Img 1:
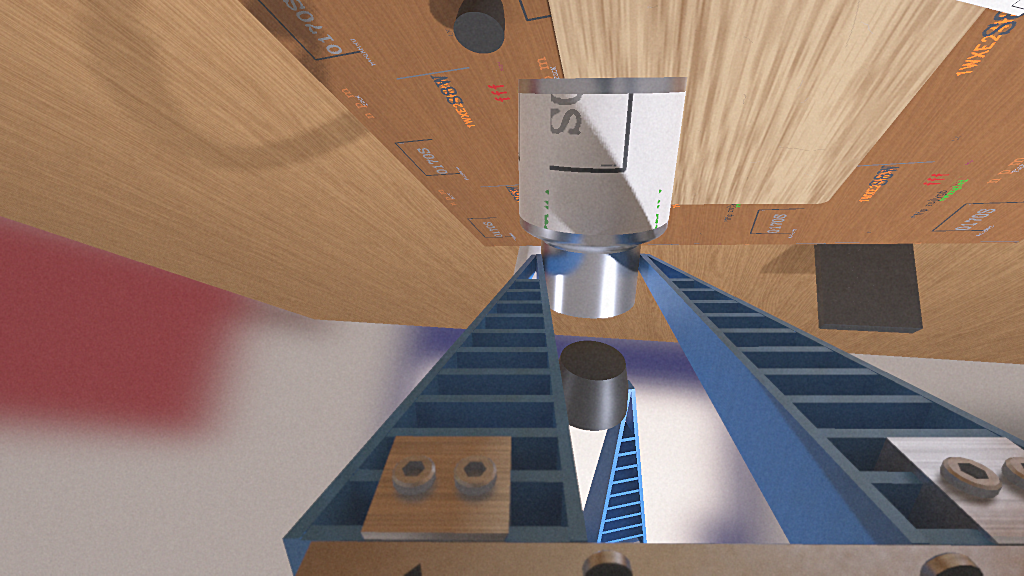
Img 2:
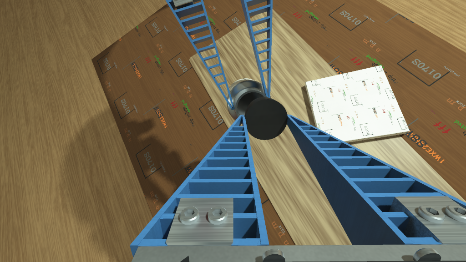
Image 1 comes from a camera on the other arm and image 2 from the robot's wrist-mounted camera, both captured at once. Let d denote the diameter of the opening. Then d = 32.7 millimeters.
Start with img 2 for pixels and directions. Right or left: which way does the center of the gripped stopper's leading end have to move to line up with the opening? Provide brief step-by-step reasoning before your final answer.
Leading end at (261, 112), opening at (252, 108)
Gap along the axis ≈ 28.7 mm
Pushed straight in, it lands at (256, 106)
Its miss has a component of 3.5 px right
Scale that way ≈ 0.96 px/mm
Offset = 3.5 / 0.96 = 3.6 mm
Answer: Left

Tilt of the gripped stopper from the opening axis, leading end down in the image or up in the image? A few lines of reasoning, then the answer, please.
Leading end at (261, 112)
20 mm back along its center line: (265, 119)
If it were straight, that would be at (265, 117)
The difference has a component of 1.9 px down in the image
At about 1.21 px/mm, that's 1.9 / 1.21 = 1.6 mm
Its back end leans asin(1.6 / 20) = 5° that way, so its leading end points up in the image
Answer: Up

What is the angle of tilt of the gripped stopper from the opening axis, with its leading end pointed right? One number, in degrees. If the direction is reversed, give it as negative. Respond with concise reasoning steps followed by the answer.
Leading end at (261, 112)
20 mm back along its center line: (265, 119)
If it were straight, that would be at (265, 117)
The difference has a component of 0.2 px left
At about 1.23 px/mm, that's 0.2 / 1.23 = 0.2 mm
Its back end leans asin(0.2 / 20) = 1° that way, so its leading end points right
Answer: 1

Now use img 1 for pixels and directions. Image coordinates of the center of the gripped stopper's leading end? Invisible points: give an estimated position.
(592, 359)

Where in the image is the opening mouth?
(586, 296)

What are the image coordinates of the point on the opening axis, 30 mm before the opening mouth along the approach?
(582, 360)

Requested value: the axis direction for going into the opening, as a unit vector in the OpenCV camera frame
[-0.01, -0.91, -0.41]

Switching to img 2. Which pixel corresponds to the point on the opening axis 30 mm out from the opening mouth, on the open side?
(257, 114)

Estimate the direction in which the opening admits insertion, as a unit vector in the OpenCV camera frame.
[-0.05, -0.29, 0.95]

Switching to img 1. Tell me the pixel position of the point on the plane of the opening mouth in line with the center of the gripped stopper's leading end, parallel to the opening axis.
(597, 297)

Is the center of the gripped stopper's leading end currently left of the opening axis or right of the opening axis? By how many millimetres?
Right, 4.0 mm
